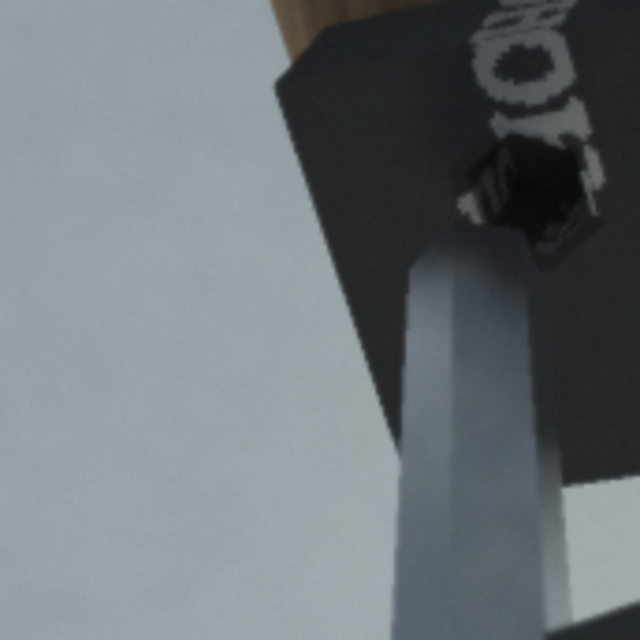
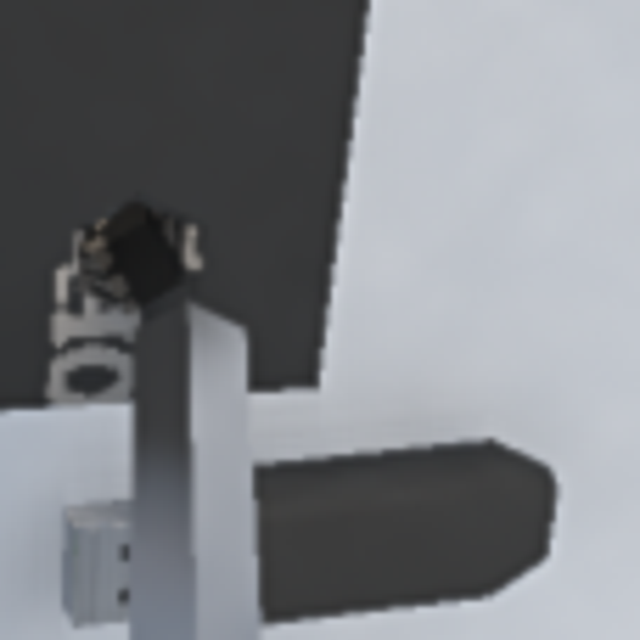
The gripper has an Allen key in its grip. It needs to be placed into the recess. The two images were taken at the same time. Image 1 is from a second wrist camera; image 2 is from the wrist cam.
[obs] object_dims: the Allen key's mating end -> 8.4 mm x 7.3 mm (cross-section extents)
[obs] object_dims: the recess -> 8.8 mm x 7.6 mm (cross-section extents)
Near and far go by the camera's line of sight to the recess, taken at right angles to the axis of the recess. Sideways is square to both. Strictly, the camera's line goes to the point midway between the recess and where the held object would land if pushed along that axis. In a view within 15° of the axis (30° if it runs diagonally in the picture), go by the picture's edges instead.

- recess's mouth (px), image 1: (525, 198)
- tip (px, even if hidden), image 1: (477, 278)
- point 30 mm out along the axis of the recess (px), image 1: (397, 404)
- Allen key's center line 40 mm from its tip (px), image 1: (482, 560)
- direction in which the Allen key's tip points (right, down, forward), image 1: [-0.01, -0.43, 0.90]
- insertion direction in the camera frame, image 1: [0.25, -0.50, 0.83]
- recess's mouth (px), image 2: (135, 264)
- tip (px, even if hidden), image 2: (187, 355)
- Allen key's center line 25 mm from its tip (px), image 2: (192, 573)
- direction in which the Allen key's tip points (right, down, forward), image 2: [-0.02, -0.64, 0.77]
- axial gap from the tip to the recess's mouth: 12.5 mm
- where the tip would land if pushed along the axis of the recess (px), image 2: (135, 263)
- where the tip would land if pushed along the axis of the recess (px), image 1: (526, 200)
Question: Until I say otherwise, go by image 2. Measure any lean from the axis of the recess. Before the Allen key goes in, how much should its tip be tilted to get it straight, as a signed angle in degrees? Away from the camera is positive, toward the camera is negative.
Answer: -8°
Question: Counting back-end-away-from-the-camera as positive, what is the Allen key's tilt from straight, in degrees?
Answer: -8 degrees
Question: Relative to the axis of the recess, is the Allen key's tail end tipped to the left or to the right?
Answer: left
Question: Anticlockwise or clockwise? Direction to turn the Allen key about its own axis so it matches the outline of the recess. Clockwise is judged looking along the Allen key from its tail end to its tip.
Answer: clockwise
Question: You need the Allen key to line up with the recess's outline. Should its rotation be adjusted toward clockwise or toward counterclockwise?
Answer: It should be adjusted toward clockwise.
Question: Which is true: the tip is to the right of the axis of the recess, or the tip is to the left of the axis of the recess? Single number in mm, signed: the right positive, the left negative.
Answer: +0.1
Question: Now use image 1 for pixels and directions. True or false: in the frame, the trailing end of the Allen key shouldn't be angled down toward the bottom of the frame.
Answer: False
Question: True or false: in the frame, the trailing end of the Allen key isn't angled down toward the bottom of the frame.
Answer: True
